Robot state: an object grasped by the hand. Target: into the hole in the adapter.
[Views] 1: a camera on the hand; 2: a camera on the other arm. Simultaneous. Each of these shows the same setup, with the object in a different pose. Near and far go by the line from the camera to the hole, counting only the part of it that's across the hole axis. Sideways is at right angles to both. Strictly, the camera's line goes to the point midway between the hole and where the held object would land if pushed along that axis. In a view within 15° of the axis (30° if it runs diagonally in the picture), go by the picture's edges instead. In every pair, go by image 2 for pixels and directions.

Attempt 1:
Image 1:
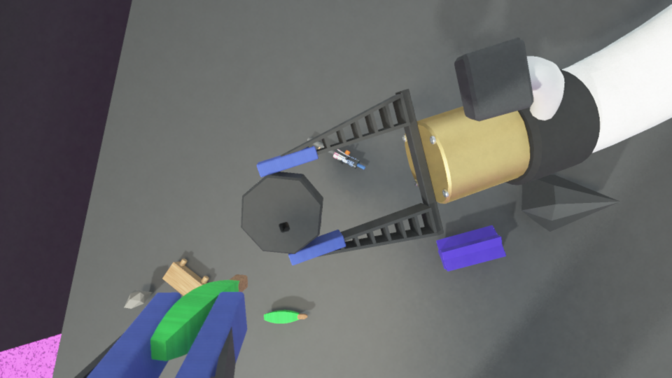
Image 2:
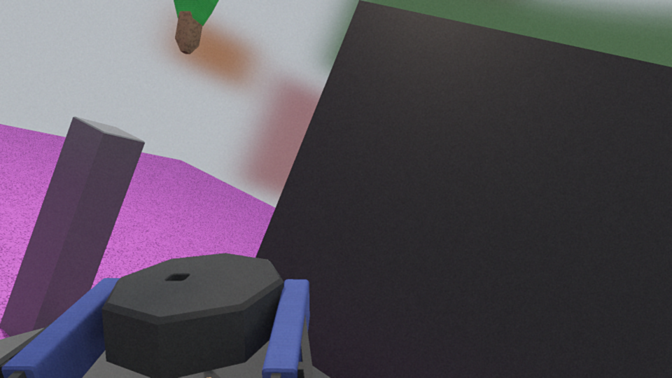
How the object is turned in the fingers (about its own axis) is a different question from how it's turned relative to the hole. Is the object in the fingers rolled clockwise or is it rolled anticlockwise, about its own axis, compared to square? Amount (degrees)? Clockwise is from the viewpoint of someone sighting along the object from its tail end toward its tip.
Clockwise, 1 deg
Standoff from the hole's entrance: 68.8 mm

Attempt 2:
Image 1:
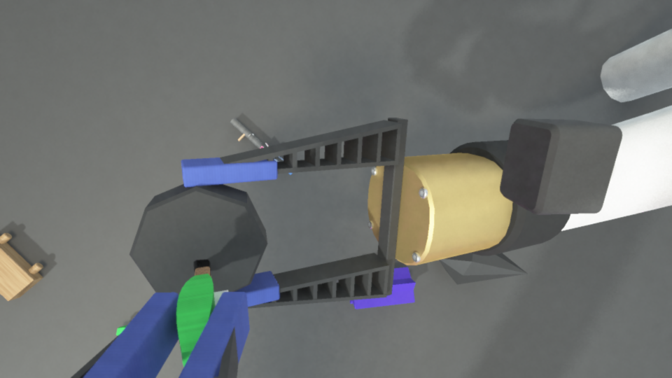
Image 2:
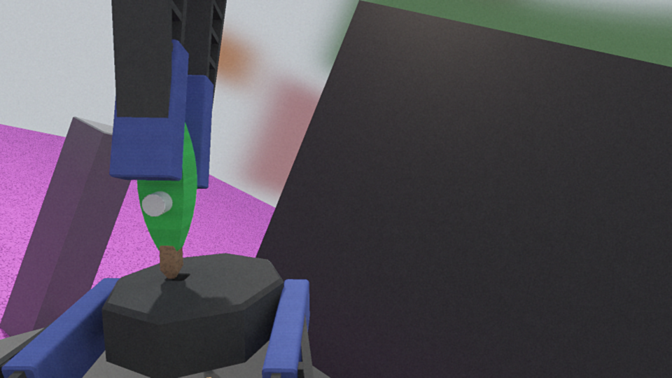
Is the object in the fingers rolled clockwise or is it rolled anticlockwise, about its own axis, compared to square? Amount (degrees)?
Anticlockwise, 1 deg
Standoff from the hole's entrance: 0.2 mm

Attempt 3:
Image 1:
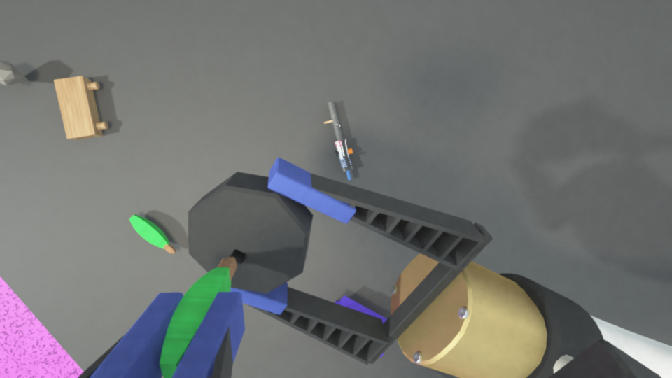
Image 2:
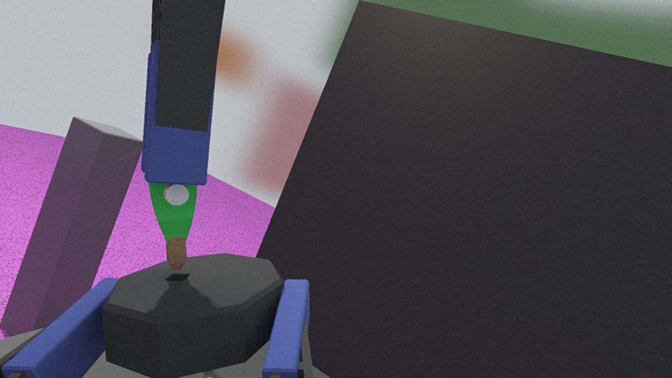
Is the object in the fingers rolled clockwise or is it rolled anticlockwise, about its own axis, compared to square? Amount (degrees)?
0 deg
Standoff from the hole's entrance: 2.0 mm
